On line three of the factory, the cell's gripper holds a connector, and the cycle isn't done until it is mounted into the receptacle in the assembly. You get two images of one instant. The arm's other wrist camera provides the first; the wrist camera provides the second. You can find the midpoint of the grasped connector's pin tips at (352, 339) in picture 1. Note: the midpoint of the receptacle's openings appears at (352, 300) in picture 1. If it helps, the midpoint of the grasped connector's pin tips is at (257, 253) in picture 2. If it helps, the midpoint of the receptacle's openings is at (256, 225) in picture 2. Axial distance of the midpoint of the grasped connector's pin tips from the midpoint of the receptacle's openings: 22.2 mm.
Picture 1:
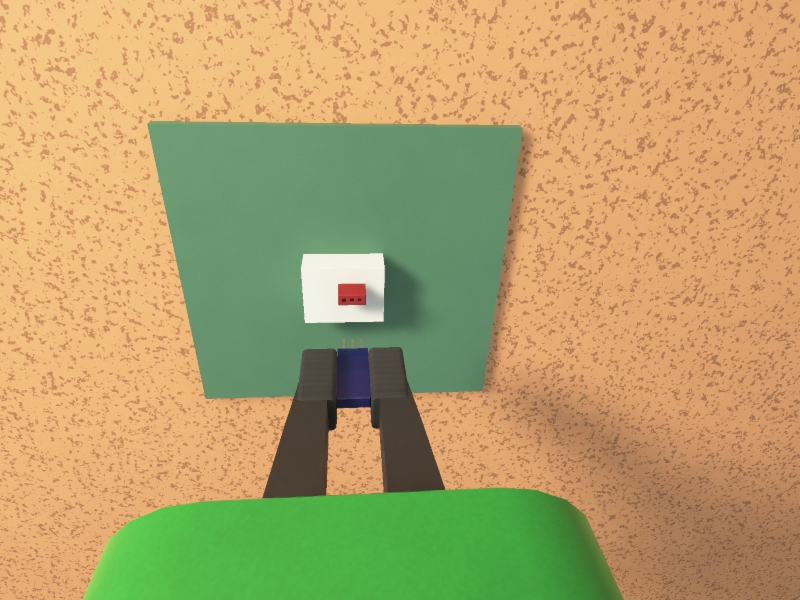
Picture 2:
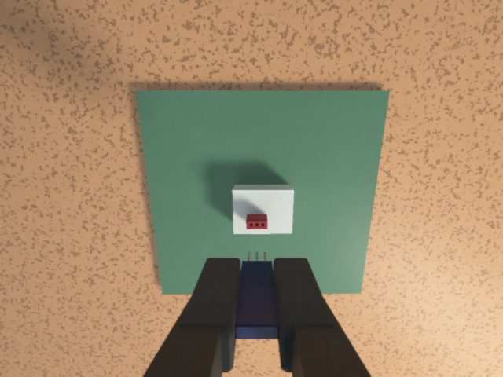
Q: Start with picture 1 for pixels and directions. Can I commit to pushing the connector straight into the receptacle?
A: Yes. It's lined up and straight, so guide it straight in.
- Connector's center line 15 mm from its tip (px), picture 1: (353, 371)
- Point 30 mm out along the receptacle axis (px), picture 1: (352, 355)
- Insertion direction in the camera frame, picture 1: [-0.07, -0.52, 0.85]
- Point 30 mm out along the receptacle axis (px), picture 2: (257, 268)
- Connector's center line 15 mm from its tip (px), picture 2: (257, 286)
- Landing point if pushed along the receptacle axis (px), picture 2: (256, 224)
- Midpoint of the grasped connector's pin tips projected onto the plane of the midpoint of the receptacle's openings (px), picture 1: (352, 300)
